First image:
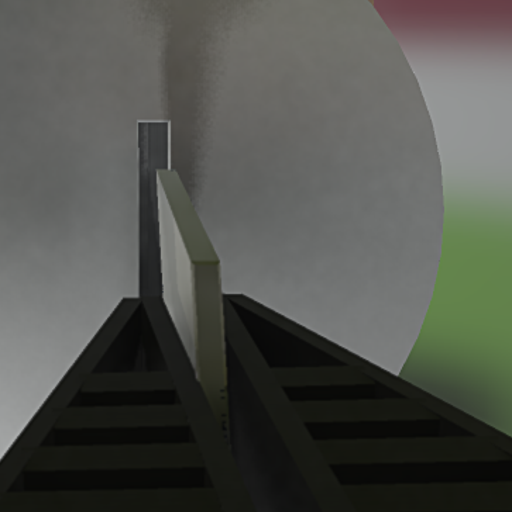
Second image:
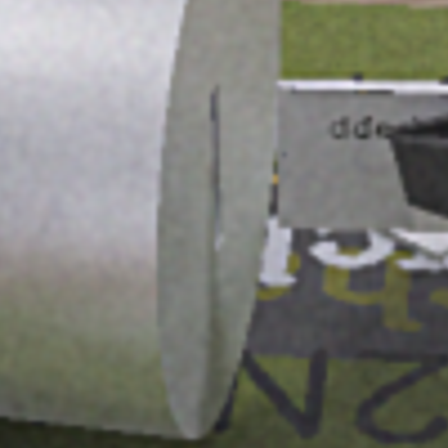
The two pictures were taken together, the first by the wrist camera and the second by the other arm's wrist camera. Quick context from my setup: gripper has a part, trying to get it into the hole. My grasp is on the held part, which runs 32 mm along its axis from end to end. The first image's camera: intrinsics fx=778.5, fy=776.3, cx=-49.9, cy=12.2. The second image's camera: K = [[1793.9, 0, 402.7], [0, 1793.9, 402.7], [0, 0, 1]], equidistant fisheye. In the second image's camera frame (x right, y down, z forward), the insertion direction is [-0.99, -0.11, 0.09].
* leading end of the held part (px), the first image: x=171, y=274
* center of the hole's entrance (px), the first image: x=153, y=224
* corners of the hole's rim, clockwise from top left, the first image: x=138, y=122, x=168, y=122, x=168, y=326, x=139, y=325
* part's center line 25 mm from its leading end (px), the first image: x=201, y=379
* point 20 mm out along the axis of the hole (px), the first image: x=195, y=280
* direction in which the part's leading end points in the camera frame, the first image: [0.18, -0.01, 0.98]
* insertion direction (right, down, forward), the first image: [0.06, -0.01, 1.00]
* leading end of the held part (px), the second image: x=277, y=156
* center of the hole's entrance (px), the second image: x=216, y=169
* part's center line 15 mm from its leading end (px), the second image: x=383, y=158
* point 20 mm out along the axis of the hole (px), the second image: x=354, y=181
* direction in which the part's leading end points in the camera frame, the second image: [-1.00, -0.03, -0.01]
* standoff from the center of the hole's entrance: 8.9 mm
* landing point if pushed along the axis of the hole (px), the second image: x=215, y=150
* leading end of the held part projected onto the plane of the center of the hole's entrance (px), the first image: x=155, y=249
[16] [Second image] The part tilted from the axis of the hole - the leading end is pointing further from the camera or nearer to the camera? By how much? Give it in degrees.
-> nearer, 6°
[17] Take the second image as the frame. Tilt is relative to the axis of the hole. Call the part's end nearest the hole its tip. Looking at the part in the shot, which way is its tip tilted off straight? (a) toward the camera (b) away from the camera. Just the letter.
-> a
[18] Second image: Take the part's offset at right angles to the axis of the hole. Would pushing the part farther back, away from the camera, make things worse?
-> No
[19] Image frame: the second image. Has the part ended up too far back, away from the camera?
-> No
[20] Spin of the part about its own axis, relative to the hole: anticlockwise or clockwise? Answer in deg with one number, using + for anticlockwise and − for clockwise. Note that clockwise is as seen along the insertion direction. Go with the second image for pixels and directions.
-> 3
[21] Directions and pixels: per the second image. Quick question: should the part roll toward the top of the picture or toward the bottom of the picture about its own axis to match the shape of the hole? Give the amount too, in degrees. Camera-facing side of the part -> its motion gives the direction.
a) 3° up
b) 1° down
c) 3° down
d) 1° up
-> a
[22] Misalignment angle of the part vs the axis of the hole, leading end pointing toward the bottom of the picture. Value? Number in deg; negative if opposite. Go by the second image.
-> 4
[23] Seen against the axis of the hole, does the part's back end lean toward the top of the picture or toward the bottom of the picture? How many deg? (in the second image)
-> up, 4°
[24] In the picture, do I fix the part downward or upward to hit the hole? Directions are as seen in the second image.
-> Fix it downward in the picture.
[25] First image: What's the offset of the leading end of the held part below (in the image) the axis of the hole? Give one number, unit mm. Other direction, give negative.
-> 3.2
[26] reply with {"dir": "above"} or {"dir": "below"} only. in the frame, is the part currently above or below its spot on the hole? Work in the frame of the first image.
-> {"dir": "below"}
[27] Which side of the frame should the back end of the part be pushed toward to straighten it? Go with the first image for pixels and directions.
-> Right
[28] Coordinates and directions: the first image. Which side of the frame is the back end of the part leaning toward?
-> Left
